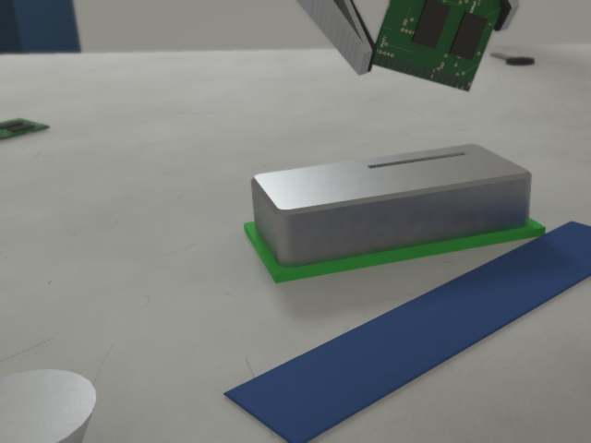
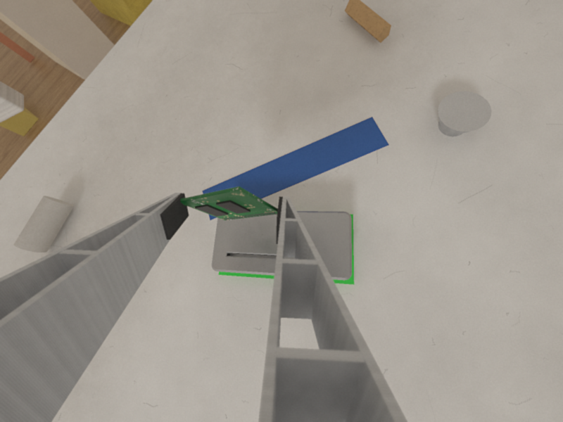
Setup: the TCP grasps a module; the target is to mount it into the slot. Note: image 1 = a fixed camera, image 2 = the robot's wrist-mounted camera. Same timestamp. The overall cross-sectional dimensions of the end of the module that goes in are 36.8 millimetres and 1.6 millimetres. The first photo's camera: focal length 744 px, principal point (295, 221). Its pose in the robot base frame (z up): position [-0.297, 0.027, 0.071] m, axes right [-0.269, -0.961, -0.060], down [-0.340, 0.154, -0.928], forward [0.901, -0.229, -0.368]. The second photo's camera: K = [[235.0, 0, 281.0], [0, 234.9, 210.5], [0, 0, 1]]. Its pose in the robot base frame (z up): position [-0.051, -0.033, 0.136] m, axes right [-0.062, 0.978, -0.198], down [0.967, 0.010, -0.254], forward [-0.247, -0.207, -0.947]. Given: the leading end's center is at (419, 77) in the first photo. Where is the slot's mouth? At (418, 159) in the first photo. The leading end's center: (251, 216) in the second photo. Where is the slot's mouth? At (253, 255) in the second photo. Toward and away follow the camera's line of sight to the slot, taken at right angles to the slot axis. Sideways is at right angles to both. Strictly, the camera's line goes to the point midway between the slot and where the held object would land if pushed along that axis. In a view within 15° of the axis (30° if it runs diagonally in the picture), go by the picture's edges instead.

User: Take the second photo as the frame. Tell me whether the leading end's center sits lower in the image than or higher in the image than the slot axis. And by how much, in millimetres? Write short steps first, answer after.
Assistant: Leading end at (251, 216), slot at (253, 255)
Gap along the axis ≈ 33.5 mm
Pushed straight in, it lands at (267, 228)
Its miss has a component of 31.0 px toward the top of the picture
Scale that way ≈ 1.57 px/mm
Offset = 31.0 / 1.57 = 19.7 mm
Final answer: 19.7 mm higher
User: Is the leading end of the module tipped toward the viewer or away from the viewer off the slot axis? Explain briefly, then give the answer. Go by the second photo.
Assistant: If it were straight, the module would be seen about 23° from end-on
It's seen about 43° from end-on
Its rear end leans 43 - 23 = 20° away from the viewer, so its leading end points toward the viewer
Final answer: toward
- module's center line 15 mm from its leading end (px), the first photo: (436, 31)
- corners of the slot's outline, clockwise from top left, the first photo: (369, 166), (464, 152), (467, 153), (371, 167)
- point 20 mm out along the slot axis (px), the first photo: (418, 105)
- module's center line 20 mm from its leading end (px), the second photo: (223, 203)
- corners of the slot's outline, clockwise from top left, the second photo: (226, 252), (282, 255), (281, 258), (226, 255)
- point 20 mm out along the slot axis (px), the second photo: (242, 253)
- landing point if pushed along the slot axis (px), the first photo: (419, 177)
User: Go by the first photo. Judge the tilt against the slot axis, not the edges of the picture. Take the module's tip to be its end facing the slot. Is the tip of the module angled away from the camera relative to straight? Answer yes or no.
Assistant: no
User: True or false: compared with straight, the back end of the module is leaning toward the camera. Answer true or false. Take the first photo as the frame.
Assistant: false
